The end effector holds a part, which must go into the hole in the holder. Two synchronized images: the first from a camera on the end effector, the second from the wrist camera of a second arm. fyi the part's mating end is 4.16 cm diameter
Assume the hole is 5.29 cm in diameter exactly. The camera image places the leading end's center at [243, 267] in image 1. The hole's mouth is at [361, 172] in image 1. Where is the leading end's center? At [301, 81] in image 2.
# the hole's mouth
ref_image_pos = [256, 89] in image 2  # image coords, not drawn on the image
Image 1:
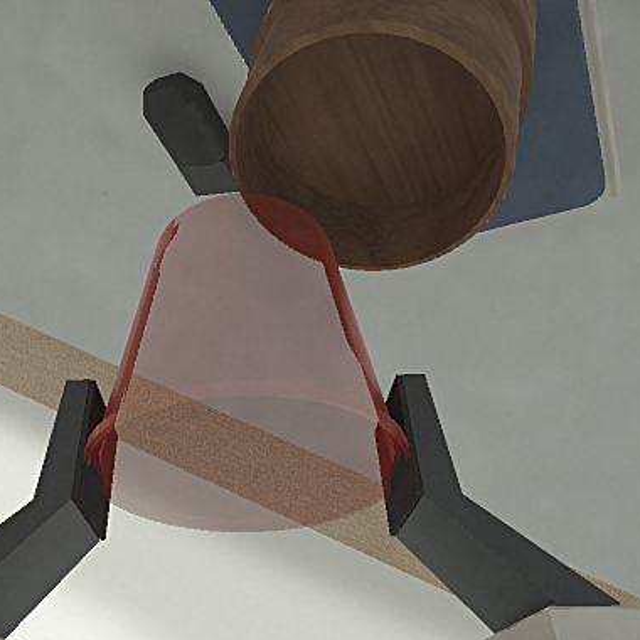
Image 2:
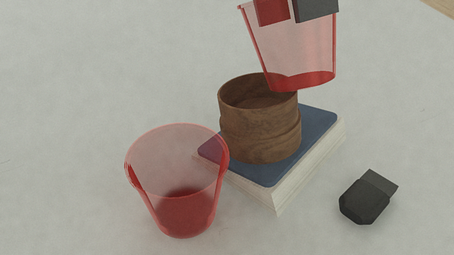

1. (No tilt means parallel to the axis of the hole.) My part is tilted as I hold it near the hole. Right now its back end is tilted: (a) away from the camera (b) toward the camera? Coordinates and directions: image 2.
a
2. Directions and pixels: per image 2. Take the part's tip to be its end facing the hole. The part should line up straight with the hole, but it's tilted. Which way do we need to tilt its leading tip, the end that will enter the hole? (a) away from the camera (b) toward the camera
a
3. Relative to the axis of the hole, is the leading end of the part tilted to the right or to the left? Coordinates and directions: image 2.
Right
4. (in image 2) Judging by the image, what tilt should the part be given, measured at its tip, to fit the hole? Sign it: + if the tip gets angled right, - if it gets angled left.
-8°
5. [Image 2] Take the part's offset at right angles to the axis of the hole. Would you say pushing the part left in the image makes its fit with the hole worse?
No
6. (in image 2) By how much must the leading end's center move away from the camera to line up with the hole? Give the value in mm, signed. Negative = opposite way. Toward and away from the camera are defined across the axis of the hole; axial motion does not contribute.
12
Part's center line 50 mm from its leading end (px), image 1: [246, 458]
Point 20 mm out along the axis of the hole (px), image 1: [343, 242]
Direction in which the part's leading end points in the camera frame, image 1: [-0.01, -0.85, 0.52]
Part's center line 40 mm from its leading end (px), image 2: [290, 17]
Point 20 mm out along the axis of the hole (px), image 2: [253, 62]
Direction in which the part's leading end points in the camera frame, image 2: [0.25, 0.92, 0.31]
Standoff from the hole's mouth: 10 mm
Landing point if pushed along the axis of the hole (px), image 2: [302, 94]
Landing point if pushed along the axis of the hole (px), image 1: [253, 238]
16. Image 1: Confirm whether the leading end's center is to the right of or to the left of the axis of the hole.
Left
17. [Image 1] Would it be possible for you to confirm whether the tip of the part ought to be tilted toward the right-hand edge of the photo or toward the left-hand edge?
It ought to be tilted toward the right-hand edge.
